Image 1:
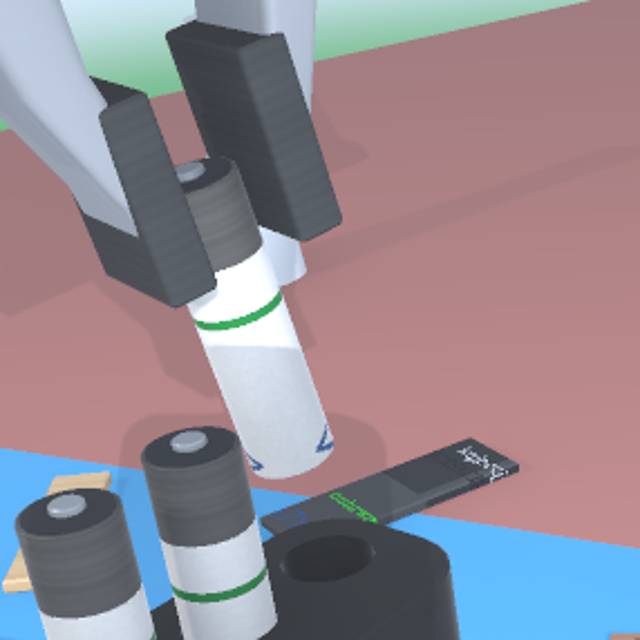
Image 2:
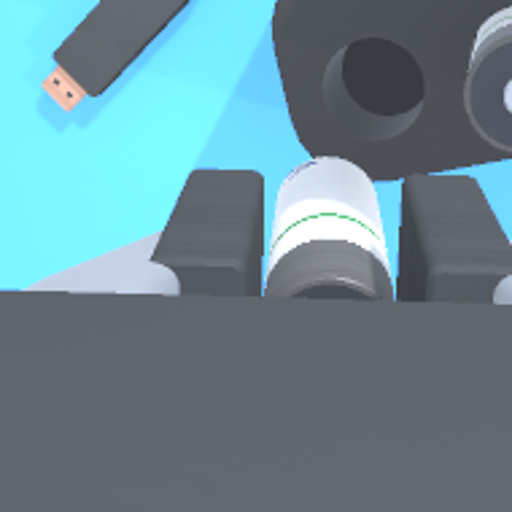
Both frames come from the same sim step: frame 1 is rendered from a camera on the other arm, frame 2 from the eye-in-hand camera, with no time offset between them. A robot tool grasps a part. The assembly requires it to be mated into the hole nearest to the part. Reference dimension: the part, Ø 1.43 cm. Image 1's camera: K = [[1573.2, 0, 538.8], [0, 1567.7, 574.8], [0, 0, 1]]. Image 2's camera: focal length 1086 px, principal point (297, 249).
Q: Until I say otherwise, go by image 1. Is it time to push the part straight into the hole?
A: Not yet. Tilt the part's tail end 9° right and 4° farther from the camera, pivoting on its tip. Shift the part 2.5 mm right and 15.1 mm closer to the camera. Then guide it straight in.
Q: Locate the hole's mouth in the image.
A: (327, 558)
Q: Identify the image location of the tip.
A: (293, 456)
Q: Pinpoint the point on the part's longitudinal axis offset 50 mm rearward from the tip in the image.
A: (189, 176)
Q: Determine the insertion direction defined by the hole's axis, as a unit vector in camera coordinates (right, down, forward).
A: [0.09, 0.86, 0.51]
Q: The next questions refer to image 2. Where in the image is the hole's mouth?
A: (373, 90)
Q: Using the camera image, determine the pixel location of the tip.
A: (327, 205)
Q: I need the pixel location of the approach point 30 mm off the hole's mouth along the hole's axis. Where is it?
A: (343, 130)
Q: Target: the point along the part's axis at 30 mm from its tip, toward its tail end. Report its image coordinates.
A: (328, 277)
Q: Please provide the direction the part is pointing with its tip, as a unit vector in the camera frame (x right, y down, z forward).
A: [0.02, -0.32, 0.95]
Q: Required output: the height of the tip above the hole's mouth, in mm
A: 12.0 mm
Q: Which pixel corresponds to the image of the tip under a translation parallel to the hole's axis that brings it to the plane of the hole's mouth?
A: (339, 184)
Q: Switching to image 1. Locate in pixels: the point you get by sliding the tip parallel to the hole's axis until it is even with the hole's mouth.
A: (305, 519)
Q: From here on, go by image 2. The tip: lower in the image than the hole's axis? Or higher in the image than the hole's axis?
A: lower
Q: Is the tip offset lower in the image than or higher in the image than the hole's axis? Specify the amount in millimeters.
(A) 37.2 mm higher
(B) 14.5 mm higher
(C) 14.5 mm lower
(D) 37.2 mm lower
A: C
